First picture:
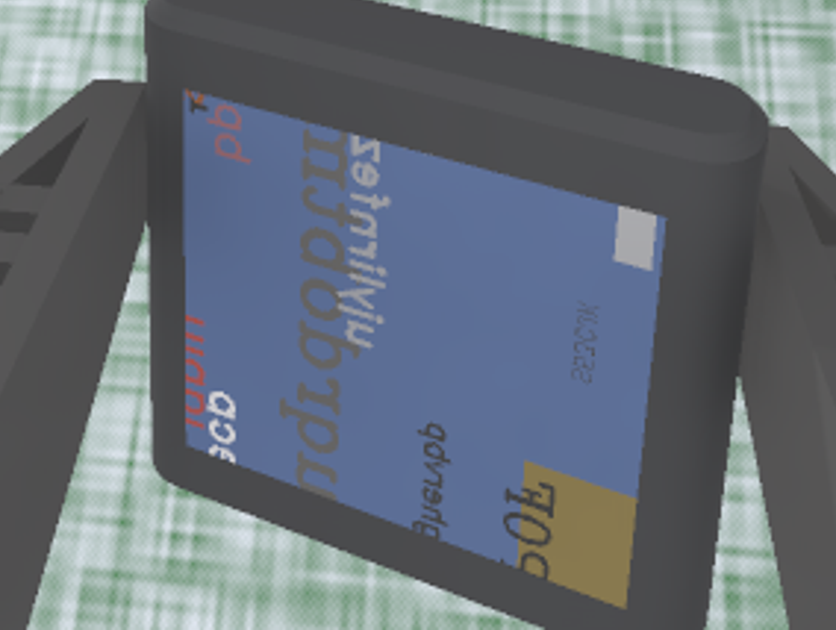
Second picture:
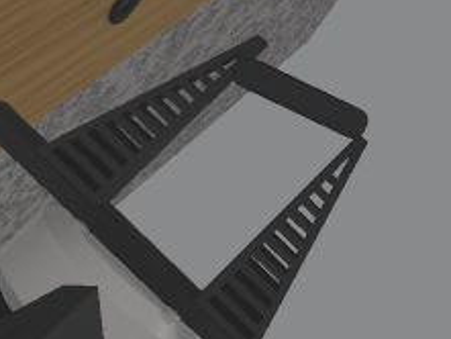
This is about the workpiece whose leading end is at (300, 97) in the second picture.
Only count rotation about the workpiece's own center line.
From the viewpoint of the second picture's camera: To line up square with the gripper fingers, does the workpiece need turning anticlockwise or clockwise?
clockwise
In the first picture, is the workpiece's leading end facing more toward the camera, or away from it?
away
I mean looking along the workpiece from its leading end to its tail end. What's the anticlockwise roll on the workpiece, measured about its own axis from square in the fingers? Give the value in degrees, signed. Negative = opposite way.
19.1
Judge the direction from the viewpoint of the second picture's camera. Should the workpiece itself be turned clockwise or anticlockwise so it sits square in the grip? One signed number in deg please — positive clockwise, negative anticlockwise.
19.1
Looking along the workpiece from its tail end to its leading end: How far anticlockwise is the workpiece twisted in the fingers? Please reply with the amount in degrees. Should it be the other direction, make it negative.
-19.1
